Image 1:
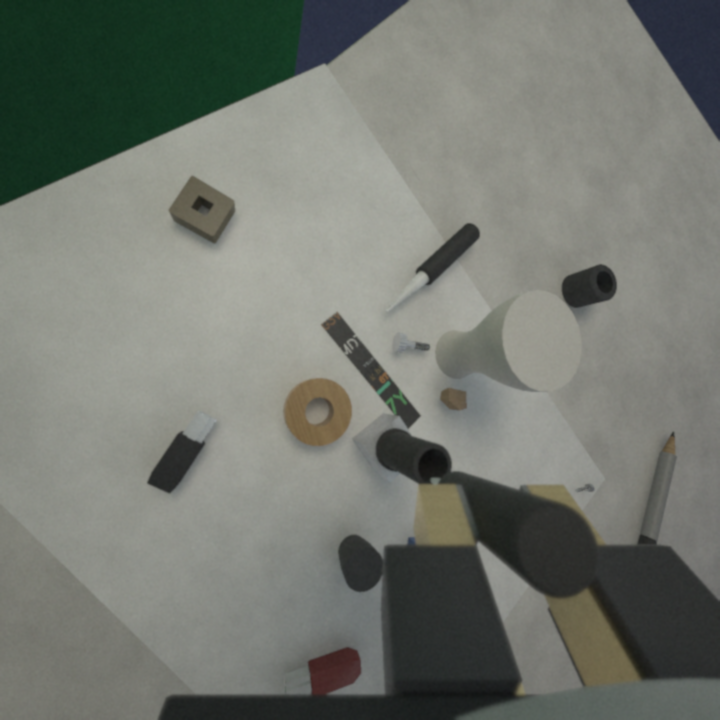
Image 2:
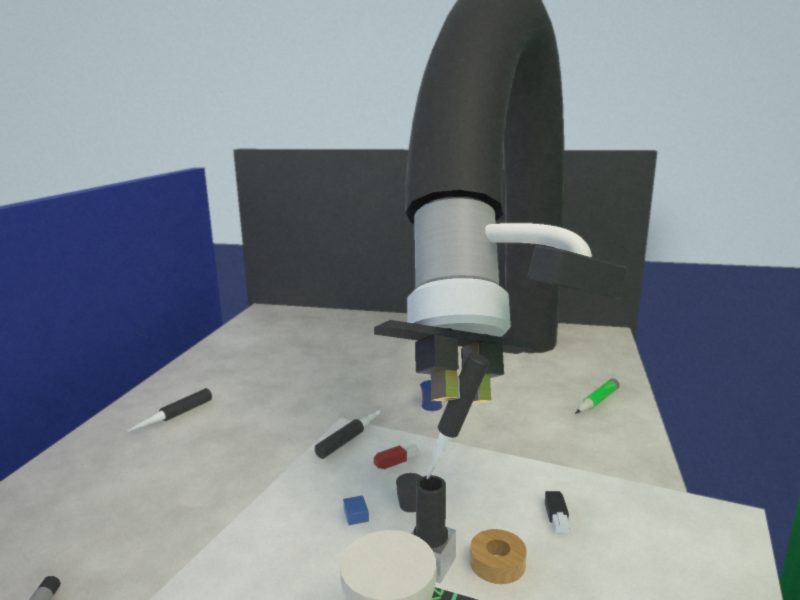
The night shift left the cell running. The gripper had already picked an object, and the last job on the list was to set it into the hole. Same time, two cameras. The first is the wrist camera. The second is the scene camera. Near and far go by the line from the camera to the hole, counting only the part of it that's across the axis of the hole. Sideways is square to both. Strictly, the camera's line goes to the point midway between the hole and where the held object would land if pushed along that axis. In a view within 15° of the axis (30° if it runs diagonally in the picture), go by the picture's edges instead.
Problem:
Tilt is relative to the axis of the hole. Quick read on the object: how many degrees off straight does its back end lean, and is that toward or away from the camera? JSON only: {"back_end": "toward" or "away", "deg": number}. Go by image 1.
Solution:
{"back_end": "toward", "deg": 20}
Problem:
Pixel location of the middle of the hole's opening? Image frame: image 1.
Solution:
(433, 466)
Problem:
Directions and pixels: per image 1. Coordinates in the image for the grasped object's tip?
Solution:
(432, 480)
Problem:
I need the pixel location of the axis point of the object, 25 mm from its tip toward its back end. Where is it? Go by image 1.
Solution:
(445, 487)
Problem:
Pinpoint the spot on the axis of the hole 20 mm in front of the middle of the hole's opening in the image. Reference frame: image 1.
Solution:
(456, 476)
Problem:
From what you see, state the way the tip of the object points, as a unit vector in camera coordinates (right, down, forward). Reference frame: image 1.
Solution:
[0.00, 0.24, 0.97]
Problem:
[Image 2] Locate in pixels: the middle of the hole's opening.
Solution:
(430, 483)
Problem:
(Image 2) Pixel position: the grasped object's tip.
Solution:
(427, 478)
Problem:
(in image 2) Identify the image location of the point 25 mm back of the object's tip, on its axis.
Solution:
(439, 451)
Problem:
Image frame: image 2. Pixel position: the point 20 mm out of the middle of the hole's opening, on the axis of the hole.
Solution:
(430, 460)
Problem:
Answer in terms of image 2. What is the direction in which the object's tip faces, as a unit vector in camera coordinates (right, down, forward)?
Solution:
[-0.33, 0.89, 0.30]
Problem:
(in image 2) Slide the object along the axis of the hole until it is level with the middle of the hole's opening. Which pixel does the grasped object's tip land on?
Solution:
(427, 478)
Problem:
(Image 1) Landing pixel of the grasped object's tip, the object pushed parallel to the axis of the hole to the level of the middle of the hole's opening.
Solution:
(432, 479)
